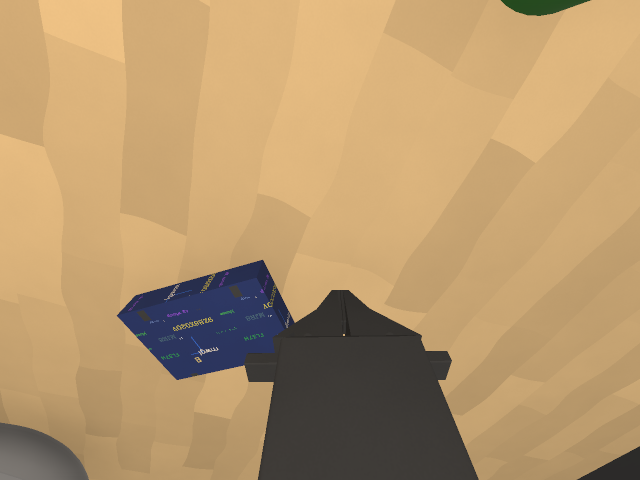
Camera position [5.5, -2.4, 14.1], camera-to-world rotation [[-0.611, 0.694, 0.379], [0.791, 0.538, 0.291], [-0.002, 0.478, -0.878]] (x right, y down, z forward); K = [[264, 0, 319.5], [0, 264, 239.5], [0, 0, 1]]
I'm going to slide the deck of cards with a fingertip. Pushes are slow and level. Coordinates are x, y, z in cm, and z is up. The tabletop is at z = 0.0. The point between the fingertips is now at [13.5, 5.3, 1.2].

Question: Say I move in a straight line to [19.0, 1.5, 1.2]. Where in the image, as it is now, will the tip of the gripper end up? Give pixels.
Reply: [242, 320]

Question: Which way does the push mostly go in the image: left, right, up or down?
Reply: left

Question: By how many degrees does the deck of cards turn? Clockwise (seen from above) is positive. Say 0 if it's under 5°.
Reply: 0

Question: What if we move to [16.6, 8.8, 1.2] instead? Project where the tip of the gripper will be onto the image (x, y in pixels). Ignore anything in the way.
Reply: [348, 346]

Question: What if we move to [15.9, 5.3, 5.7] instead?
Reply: [315, 383]
